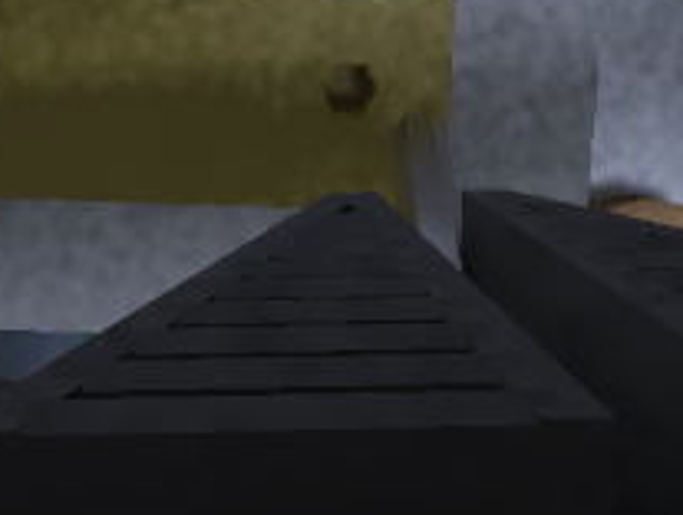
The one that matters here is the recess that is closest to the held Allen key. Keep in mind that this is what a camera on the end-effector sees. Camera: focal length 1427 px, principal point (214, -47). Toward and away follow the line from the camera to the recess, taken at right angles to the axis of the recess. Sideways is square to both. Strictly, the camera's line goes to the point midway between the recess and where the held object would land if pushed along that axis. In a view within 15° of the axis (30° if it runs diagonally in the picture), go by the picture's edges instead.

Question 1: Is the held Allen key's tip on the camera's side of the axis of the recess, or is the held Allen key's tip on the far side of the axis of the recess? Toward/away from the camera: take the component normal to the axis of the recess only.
far side

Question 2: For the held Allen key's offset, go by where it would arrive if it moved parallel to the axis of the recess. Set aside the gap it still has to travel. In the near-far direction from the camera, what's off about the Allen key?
It's too far from the camera.

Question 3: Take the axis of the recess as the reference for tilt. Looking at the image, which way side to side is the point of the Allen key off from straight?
Right

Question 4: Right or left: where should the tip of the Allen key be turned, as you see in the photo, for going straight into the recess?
left

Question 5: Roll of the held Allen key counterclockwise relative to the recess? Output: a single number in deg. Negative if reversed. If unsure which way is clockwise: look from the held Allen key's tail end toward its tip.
3

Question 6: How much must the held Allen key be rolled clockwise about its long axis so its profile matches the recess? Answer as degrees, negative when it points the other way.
3

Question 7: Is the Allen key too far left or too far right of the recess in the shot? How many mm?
Right, 4.4 mm

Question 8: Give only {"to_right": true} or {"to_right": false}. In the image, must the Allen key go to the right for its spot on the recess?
{"to_right": false}

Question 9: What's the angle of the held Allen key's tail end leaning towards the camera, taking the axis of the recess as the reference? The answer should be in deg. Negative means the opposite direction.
4

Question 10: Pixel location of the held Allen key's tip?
(418, 135)

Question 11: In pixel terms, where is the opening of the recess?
(350, 91)

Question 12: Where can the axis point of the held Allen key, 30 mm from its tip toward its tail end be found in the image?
(430, 220)

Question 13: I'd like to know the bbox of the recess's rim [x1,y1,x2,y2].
[324, 67, 376, 114]

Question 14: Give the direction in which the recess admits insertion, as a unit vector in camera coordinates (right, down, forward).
[-0.03, -0.14, 0.99]

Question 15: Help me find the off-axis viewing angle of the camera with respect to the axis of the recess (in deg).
15°

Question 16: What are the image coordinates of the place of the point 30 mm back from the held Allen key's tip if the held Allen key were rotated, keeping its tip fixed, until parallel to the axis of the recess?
(472, 221)

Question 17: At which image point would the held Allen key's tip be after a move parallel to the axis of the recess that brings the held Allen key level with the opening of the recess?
(395, 98)
